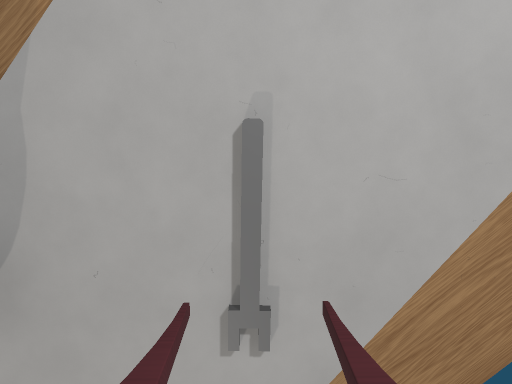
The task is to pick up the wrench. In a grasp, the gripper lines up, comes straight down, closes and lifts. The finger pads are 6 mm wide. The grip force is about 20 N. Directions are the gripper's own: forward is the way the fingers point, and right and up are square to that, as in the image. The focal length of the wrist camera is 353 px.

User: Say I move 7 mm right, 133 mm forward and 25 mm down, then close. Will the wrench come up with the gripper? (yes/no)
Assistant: yes

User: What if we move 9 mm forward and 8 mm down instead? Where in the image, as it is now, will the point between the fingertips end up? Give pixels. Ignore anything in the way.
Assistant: (256, 314)

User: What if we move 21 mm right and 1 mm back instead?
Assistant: (311, 308)
